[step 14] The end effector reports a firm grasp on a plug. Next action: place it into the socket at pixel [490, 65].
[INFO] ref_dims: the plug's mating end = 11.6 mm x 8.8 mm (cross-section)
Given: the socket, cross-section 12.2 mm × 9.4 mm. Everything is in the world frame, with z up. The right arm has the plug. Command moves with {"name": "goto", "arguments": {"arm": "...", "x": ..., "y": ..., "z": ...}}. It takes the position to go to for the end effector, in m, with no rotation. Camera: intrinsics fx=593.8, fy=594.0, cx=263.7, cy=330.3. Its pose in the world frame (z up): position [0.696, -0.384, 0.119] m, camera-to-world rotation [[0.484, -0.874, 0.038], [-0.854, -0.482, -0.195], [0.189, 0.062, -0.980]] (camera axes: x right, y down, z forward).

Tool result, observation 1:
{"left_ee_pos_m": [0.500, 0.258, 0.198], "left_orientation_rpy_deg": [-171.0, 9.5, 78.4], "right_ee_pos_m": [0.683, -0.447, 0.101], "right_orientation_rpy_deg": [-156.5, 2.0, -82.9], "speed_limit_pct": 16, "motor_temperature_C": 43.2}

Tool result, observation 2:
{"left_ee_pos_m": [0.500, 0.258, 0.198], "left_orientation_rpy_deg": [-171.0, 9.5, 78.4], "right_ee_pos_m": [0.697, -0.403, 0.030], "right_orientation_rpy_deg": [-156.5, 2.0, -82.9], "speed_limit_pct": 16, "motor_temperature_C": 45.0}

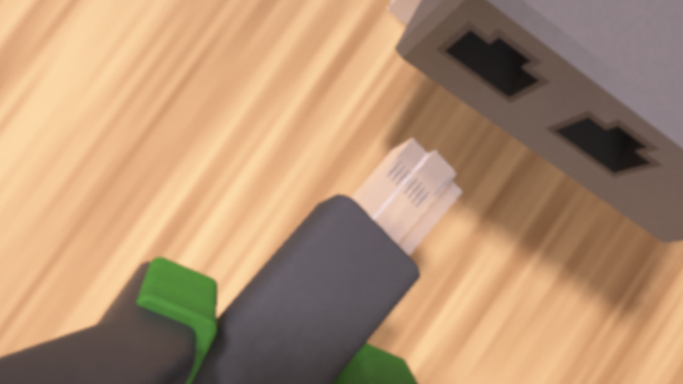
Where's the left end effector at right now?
[0.500, 0.258, 0.198]
